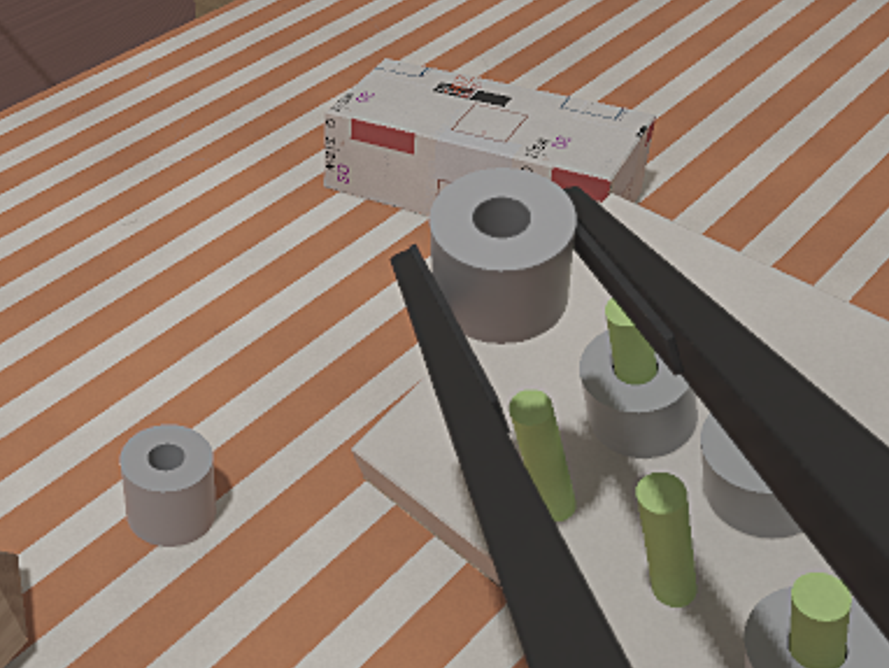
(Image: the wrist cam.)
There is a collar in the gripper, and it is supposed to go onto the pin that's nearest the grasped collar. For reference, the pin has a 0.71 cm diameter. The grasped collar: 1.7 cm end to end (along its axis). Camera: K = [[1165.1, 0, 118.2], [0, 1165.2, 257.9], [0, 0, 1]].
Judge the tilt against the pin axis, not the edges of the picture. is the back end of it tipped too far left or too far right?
right
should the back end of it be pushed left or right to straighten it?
left
